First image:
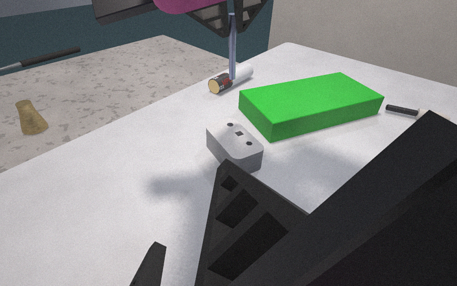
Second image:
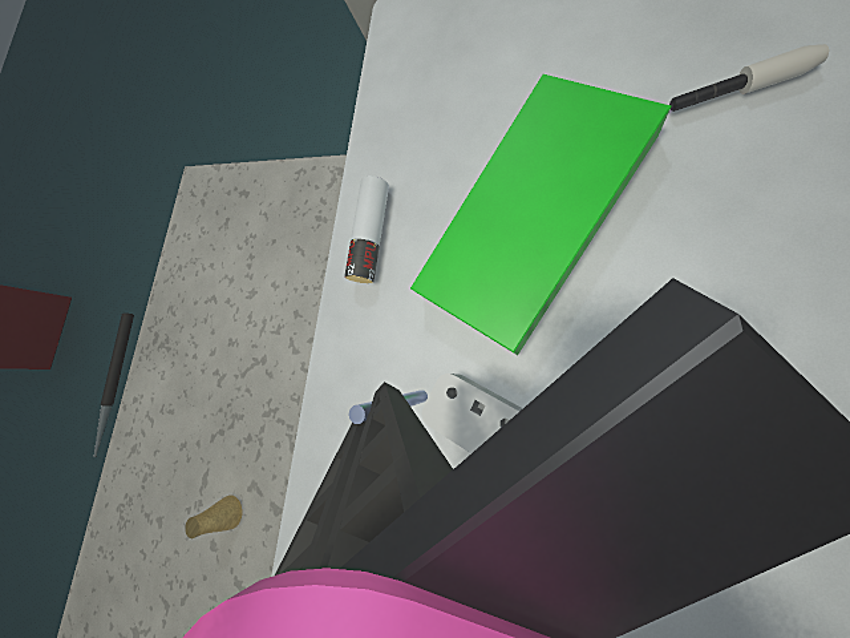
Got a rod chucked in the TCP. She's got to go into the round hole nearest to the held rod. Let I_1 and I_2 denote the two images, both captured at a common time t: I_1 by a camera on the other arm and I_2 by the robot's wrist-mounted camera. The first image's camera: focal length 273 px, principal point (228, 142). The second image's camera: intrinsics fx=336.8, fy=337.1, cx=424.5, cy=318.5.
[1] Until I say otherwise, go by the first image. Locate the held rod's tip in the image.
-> (232, 78)
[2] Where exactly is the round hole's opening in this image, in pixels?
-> (230, 124)
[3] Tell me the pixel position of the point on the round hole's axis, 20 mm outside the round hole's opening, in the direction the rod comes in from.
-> (231, 104)
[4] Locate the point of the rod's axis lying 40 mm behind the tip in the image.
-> (232, 23)
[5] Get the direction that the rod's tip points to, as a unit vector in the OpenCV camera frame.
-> [0.01, 0.76, 0.65]
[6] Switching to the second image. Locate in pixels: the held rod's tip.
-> (421, 396)
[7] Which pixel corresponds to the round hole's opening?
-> (451, 392)
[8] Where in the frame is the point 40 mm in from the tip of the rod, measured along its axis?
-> (368, 411)
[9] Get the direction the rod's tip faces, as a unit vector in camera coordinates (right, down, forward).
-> [0.36, 0.11, 0.93]
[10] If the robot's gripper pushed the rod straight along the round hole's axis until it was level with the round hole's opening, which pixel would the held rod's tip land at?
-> (451, 392)
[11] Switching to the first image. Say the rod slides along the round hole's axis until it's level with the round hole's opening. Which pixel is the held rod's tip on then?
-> (230, 124)
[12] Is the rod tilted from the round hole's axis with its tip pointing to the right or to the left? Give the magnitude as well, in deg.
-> right, 2°
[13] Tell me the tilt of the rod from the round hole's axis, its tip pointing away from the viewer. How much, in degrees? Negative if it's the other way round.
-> 3
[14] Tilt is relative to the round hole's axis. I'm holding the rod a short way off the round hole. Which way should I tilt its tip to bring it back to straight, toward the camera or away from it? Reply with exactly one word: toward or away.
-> toward
